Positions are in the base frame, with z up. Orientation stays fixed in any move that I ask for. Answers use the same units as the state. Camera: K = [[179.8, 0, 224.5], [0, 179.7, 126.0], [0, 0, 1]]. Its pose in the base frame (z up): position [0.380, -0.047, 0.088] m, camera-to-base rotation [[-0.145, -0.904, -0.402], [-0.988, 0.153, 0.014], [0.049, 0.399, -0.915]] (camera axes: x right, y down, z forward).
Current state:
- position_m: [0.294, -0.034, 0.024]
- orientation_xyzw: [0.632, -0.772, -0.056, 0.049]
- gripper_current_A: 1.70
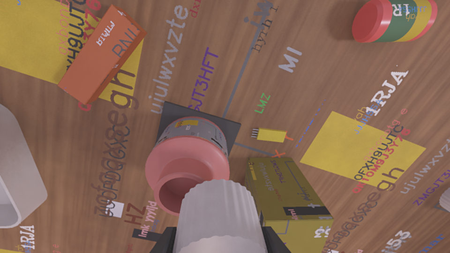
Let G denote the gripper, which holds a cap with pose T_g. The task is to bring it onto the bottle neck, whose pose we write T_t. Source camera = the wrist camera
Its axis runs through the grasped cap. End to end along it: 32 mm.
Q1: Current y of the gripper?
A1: -0.034 m
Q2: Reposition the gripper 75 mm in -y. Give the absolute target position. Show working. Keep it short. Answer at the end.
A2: Now at [0.294, -0.034, 0.024]
Move by [0.000, -0.075, 0.000]
x: 0.294 + 0.000 = 0.294
y: -0.034 - 0.075 = -0.109
z: 0.024 + 0.000 = 0.024
Answer: [0.294, -0.109, 0.024]
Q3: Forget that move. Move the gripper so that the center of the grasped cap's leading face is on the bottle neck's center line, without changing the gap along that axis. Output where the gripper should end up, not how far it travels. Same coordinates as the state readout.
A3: [0.297, -0.012, 0.024]
